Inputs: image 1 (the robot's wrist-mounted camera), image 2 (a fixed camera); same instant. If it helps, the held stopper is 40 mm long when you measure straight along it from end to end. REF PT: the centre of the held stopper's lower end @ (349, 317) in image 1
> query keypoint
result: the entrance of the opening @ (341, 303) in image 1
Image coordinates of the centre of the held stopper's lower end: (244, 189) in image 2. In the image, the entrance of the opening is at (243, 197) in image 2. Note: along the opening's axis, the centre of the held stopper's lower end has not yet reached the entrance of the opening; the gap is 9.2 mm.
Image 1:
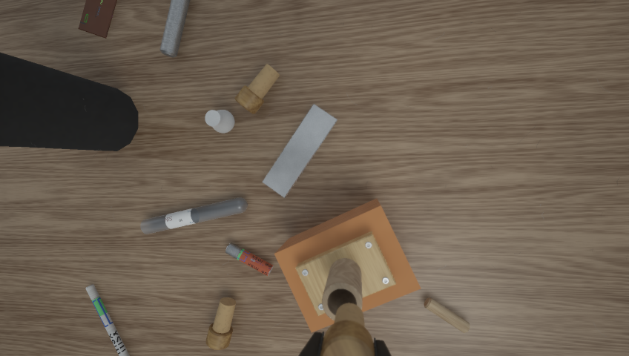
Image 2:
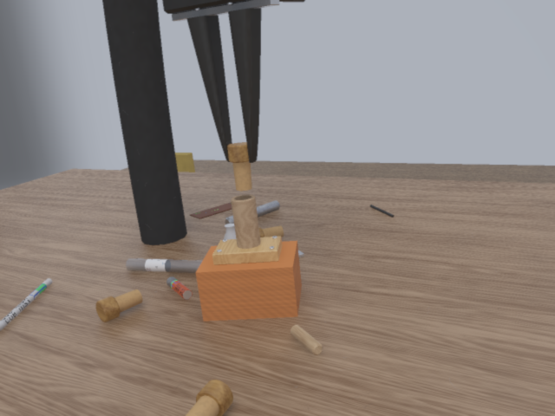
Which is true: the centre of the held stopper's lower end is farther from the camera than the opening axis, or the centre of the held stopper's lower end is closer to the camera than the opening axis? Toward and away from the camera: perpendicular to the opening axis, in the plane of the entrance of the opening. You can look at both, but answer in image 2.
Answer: Closer

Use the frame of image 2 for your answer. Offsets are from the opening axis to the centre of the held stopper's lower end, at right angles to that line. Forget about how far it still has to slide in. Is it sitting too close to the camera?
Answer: Yes

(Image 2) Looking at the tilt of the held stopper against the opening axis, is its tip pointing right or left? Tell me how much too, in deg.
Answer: 1° left

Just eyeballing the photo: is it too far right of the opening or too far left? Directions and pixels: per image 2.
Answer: It's too far right.

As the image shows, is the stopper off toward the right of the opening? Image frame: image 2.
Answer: Yes

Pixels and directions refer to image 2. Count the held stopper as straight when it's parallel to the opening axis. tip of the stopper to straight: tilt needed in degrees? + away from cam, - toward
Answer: +2°

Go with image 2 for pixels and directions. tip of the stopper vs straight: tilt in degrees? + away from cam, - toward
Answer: -2°

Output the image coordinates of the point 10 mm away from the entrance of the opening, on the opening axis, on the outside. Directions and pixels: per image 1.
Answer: (340, 311)

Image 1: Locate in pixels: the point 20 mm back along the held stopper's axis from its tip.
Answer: (348, 337)

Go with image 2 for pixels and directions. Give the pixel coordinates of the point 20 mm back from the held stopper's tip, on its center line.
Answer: (241, 166)

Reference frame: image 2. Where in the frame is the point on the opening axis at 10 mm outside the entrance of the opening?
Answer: (241, 187)

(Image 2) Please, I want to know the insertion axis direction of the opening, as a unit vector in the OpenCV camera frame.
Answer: [0.10, 0.95, 0.29]

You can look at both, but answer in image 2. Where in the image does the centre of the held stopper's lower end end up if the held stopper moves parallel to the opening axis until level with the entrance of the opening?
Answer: (245, 198)

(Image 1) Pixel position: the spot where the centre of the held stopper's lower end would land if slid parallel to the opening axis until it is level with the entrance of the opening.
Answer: (350, 308)

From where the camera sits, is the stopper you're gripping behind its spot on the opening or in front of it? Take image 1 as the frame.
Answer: Behind

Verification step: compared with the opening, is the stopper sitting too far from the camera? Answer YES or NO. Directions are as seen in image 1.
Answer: YES
